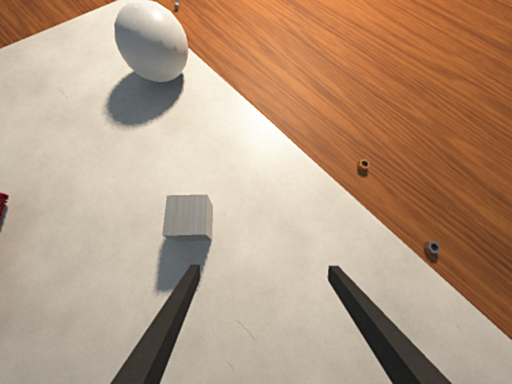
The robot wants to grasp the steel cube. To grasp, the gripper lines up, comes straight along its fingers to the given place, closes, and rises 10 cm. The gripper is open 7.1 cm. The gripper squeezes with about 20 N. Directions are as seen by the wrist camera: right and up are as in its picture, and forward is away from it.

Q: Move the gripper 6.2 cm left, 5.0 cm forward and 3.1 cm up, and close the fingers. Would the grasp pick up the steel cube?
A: Yes

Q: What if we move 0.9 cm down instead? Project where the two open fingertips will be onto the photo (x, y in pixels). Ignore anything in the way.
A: [200, 288] and [328, 288]

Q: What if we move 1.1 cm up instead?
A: [200, 250] and [328, 251]

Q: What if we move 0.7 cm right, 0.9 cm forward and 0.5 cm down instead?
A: [216, 274] and [334, 274]

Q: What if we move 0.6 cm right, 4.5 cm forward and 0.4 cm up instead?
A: [223, 244] and [315, 245]

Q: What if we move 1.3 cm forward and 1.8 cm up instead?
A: [206, 234] and [320, 235]

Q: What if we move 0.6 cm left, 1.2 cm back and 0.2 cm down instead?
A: [181, 284] and [323, 284]

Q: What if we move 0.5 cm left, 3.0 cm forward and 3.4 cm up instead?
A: [204, 206] and [306, 208]

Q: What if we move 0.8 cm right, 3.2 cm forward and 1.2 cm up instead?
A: [224, 237] and [324, 238]
